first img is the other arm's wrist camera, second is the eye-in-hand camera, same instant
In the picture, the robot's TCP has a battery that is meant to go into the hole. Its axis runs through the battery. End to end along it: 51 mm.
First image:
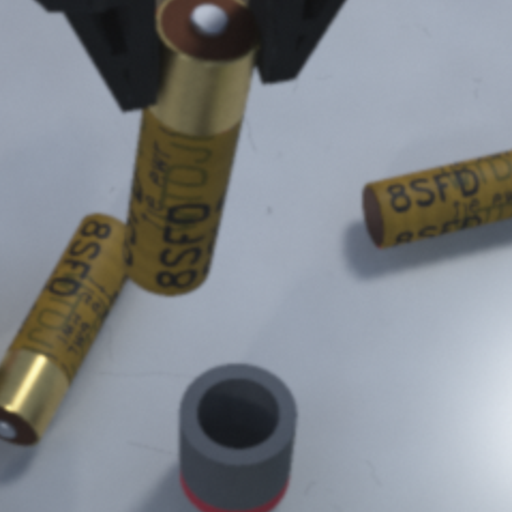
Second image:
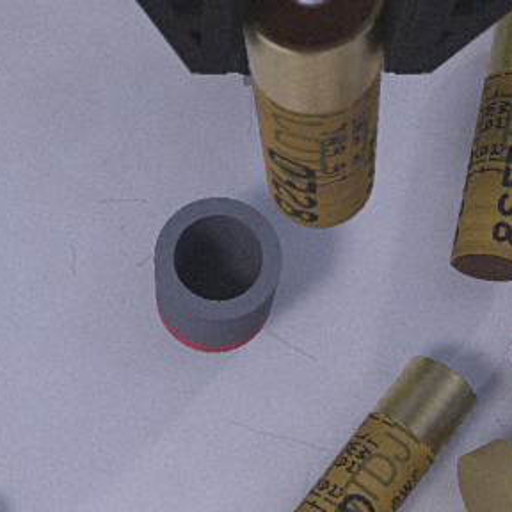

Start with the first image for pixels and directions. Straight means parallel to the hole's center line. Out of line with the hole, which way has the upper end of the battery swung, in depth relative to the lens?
Away from the lens
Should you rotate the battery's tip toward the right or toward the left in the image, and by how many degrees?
Toward the right, 7°
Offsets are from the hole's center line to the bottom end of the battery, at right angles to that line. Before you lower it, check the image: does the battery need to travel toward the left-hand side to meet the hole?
No
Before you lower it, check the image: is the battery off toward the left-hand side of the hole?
Yes
